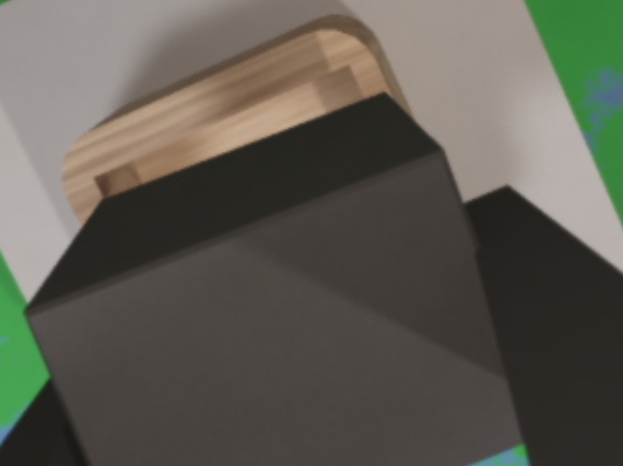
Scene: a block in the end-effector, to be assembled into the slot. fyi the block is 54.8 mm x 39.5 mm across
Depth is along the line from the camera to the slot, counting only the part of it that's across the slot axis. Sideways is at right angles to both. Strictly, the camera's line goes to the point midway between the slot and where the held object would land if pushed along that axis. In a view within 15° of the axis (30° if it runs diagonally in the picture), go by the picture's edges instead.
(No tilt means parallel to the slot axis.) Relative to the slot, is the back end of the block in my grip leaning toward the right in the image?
Yes
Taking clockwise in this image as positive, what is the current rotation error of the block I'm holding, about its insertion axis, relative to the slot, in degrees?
+4°
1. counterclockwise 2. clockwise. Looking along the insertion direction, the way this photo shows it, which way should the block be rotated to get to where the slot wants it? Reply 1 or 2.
1
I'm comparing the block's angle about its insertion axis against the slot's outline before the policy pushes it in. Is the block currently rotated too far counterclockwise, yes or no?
No.
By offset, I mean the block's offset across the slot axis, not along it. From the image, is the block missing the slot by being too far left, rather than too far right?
No
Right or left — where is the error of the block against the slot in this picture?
Right
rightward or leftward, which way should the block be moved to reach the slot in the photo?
leftward
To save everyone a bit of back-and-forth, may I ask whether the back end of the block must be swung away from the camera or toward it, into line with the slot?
Away
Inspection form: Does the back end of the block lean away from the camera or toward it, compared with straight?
The back end leans 7° toward the camera.
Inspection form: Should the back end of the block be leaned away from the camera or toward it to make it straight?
The back end should be leaned 7° away from the camera.
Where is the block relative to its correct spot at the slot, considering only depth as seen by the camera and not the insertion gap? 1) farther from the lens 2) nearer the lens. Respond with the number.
2
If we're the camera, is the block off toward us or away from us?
toward us
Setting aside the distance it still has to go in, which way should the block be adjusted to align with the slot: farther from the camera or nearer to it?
Farther
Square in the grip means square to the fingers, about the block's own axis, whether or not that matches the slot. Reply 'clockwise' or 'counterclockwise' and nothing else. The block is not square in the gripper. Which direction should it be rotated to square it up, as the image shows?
counterclockwise
